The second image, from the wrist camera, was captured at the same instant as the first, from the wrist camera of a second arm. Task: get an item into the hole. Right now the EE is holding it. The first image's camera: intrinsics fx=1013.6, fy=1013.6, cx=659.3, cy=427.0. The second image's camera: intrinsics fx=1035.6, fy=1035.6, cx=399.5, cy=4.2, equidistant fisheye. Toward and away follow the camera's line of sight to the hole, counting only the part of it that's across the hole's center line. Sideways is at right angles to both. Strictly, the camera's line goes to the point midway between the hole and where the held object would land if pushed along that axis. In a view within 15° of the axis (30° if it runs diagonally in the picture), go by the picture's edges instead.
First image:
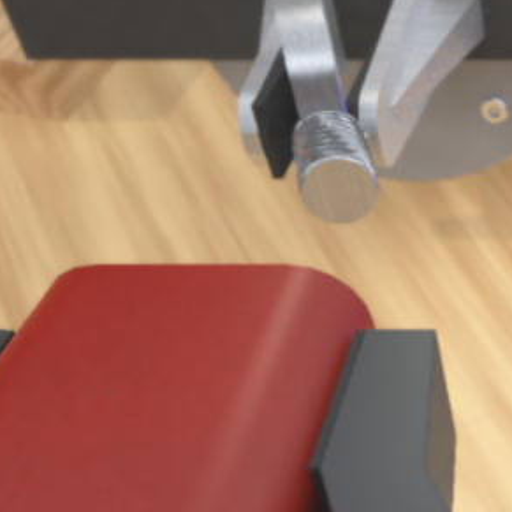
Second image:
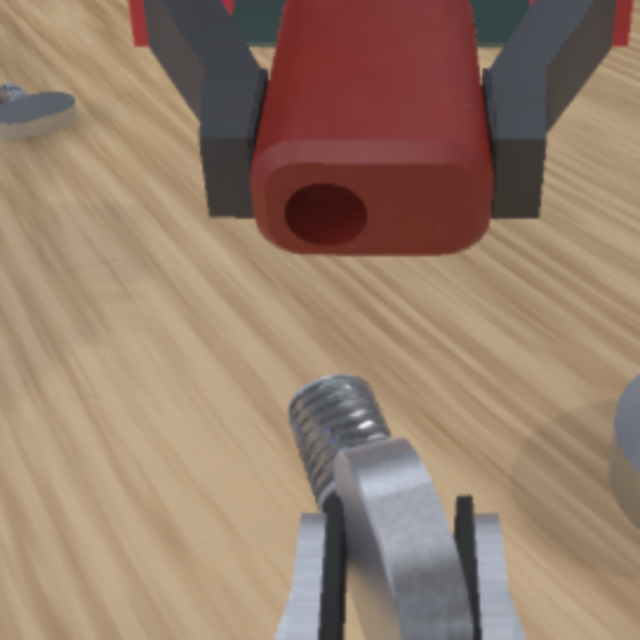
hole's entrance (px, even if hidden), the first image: (289, 339)
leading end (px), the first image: (340, 192)
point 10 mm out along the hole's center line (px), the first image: (313, 282)
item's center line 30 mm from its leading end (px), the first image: (320, 89)
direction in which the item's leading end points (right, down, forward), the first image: [0.31, 0.66, -0.68]
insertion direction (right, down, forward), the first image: [0.00, 0.69, -0.72]
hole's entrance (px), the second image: (325, 215)
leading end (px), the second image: (329, 402)
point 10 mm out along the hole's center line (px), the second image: (321, 267)
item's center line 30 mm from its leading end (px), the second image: (419, 634)
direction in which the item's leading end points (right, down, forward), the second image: [-0.31, -0.45, 0.84]
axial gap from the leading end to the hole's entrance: 30.7 mm
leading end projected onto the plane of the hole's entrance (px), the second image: (341, 222)
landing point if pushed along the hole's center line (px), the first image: (272, 348)
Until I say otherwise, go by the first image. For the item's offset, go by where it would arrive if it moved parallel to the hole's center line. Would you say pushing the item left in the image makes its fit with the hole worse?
Yes
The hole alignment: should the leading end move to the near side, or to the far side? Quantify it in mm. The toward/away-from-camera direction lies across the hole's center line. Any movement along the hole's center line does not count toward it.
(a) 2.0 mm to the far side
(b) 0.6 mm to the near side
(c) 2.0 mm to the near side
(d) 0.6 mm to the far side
c
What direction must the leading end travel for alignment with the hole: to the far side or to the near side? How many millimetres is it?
near side, 2.0 mm
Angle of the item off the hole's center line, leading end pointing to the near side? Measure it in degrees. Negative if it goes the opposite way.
9
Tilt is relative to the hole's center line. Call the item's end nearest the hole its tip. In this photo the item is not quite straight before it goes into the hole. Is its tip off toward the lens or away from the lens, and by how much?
Toward the lens, 9°
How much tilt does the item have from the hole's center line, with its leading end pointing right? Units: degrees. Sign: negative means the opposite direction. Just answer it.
16
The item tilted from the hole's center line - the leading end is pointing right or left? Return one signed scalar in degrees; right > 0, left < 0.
16
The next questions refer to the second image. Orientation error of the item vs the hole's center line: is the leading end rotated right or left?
left
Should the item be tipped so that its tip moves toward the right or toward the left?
Its tip should move toward the right.
